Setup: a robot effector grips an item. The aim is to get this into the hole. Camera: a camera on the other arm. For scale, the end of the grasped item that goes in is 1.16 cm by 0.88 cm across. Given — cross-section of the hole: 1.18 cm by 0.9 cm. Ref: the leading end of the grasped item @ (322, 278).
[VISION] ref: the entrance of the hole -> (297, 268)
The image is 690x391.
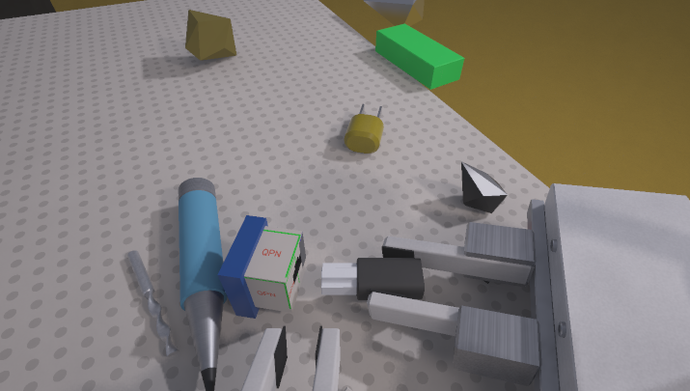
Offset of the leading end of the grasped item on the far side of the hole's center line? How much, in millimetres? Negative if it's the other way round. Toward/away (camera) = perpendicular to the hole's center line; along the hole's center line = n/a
2.0

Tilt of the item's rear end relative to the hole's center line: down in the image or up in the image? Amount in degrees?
up, 8 degrees

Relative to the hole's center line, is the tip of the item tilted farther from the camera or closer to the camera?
closer

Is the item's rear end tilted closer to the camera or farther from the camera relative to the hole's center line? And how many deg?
farther, 5 degrees

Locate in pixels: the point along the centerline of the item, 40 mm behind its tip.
(414, 278)

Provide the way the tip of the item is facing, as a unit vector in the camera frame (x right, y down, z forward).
[-1.00, 0.00, -0.03]

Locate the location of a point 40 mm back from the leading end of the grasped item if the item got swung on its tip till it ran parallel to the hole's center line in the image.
(415, 292)

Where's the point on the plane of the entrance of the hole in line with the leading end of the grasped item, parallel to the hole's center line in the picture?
(297, 275)

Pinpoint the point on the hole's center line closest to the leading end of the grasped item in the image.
(322, 272)
